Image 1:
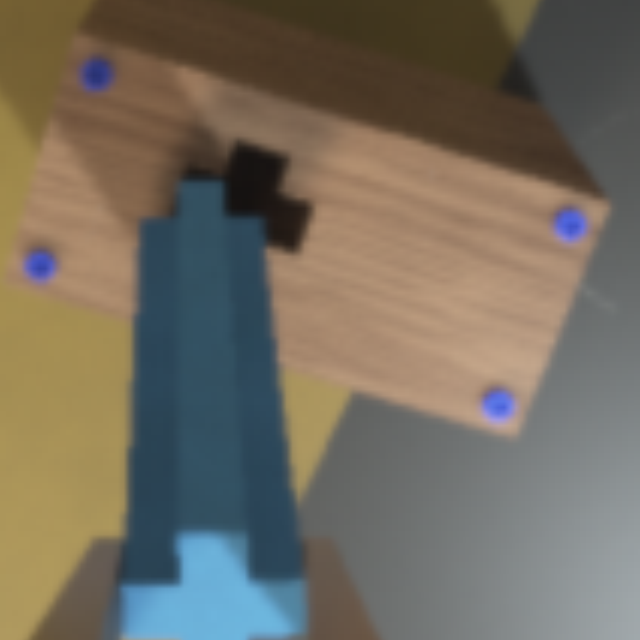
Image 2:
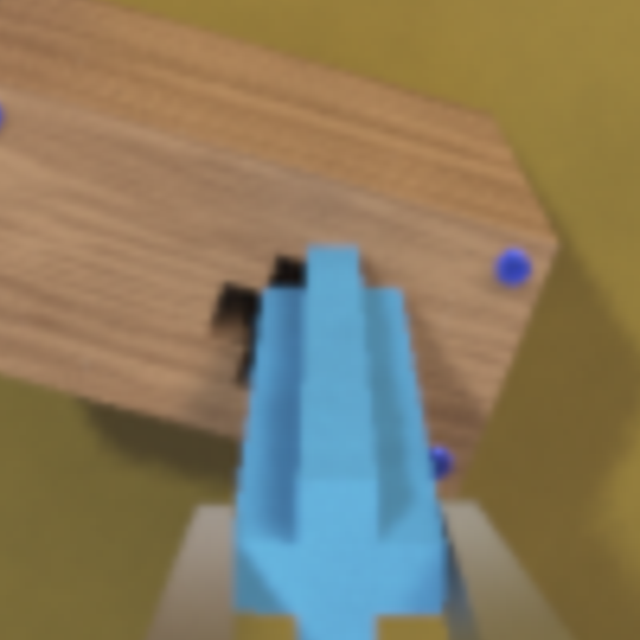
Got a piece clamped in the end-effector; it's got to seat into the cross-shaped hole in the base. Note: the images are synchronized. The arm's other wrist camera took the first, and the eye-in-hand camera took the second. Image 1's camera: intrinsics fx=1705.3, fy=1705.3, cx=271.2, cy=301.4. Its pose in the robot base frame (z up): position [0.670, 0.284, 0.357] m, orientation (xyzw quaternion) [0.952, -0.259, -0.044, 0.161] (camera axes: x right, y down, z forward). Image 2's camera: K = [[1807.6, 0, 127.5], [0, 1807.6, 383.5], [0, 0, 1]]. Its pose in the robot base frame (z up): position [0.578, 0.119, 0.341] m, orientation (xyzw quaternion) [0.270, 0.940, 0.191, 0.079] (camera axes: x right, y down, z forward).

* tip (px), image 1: [200, 238]
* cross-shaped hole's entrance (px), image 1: [242, 210]
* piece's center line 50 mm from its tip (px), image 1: [205, 379]
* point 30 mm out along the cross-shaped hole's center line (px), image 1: [239, 264]
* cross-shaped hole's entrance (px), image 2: [285, 328]
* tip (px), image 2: [332, 313]
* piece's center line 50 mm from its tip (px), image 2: [334, 410]
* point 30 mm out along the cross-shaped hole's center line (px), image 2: [292, 407]
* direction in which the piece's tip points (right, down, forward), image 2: [0.10, -0.29, 0.95]
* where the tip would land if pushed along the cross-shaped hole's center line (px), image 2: [330, 304]
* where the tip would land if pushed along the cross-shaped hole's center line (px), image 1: [201, 232]

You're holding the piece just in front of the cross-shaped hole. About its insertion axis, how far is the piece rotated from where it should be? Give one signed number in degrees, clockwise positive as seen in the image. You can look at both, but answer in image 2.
-18°

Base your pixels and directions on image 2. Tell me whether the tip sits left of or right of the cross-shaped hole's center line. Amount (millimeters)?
right, 8 mm

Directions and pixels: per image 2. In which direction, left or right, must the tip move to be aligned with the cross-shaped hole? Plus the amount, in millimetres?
left, 8 mm

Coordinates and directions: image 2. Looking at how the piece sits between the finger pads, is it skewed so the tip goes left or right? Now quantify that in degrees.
right, 3°

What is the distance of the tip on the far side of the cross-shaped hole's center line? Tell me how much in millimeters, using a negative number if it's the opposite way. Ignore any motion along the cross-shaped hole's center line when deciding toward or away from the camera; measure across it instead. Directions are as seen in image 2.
-3

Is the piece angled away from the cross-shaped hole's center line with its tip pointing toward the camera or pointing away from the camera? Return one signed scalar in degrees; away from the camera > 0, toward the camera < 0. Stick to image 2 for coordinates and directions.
+7

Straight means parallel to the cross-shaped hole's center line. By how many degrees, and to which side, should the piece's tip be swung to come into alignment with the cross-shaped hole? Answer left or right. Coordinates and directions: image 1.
4 degrees, right

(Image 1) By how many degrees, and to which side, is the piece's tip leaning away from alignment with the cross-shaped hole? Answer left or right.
4 degrees, left

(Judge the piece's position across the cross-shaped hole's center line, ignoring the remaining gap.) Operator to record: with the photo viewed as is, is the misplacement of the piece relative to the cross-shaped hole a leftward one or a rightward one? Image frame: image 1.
Leftward

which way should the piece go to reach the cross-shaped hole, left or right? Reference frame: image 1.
right

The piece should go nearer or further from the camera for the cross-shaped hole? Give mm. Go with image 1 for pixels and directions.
Nearer, 5 mm.
